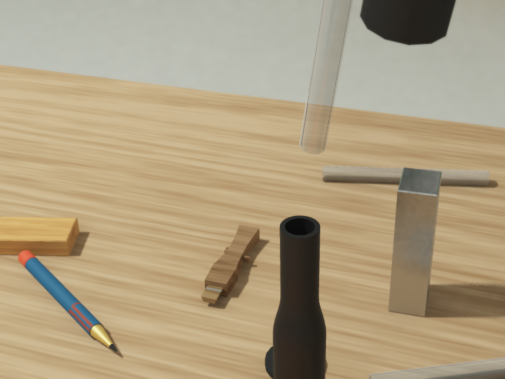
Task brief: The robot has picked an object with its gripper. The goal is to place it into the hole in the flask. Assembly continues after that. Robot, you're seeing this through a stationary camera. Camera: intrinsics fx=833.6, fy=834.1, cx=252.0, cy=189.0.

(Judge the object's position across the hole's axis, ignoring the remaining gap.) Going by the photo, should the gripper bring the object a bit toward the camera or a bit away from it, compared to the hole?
A bit toward the camera, 13.7 mm.

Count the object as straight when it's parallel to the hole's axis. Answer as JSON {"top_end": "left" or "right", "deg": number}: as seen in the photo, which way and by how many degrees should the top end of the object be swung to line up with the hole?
{"top_end": "left", "deg": 7.0}

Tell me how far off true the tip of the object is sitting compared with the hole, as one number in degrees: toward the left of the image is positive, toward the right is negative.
7.0°

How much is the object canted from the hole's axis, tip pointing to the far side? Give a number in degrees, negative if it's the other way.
9.7

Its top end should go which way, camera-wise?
Away from the camera.
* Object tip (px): [312, 145]
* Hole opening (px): [299, 226]
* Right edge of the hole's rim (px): [315, 226]
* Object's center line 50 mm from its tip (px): [333, 20]
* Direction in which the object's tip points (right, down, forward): [-0.09, 0.74, 0.66]
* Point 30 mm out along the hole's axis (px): [300, 152]
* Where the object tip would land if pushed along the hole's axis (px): [311, 205]
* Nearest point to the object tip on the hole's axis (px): [300, 165]
